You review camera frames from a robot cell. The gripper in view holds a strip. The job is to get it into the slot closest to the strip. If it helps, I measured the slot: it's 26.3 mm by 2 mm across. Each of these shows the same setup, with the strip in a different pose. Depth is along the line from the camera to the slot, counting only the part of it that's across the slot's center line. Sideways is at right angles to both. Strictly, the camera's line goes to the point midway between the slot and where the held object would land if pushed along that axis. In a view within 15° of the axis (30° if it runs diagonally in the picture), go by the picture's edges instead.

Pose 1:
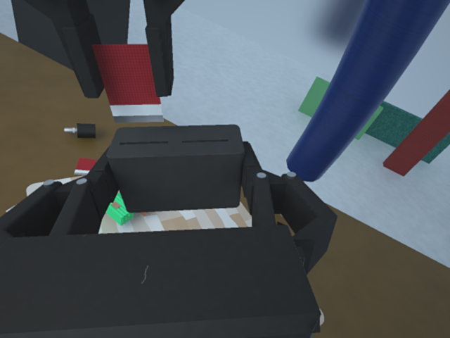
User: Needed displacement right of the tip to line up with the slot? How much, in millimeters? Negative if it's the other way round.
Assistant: 0.0
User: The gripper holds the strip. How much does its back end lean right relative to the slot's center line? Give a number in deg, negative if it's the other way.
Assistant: 0
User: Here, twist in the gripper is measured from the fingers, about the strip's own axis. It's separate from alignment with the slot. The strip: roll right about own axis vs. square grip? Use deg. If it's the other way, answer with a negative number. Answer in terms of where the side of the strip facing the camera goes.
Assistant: 0
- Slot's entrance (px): (144, 142)
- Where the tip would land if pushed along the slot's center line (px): (144, 142)
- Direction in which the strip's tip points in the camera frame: [-0.02, 0.74, 0.67]

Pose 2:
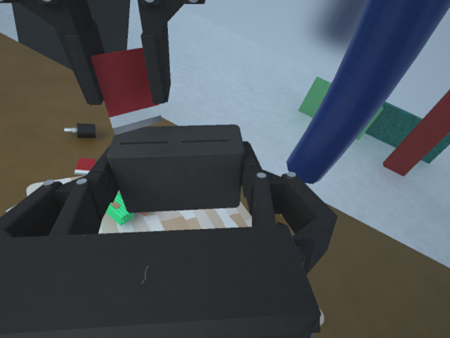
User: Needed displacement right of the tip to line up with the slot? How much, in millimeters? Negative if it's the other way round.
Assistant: 0.9
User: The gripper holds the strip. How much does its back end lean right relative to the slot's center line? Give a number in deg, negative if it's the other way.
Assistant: 0
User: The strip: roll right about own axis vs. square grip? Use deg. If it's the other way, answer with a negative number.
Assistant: 27
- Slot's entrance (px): (144, 142)
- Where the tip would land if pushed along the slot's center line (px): (143, 145)
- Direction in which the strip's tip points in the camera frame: [-0.02, 0.74, 0.67]

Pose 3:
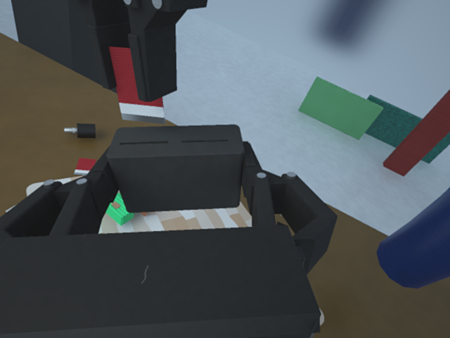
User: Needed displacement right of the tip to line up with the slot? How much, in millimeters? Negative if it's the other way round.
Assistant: -2.2
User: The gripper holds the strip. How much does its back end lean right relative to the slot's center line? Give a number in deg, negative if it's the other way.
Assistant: 3
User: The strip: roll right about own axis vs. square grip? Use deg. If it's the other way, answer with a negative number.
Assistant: 23
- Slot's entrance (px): (144, 142)
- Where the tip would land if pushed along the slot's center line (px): (146, 133)
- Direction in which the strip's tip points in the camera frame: [-0.04, 0.80, 0.60]

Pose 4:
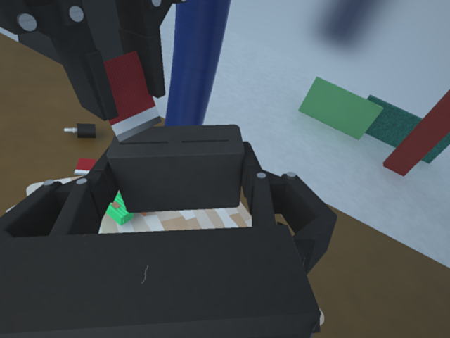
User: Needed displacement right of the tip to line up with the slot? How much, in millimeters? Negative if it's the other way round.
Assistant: 0.4
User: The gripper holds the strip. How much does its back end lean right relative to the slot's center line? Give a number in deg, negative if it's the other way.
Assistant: -9
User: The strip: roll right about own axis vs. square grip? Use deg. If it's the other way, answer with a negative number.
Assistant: -15
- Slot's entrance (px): (144, 142)
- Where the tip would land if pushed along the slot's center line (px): (143, 142)
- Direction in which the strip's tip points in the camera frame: [0.14, 0.73, 0.67]
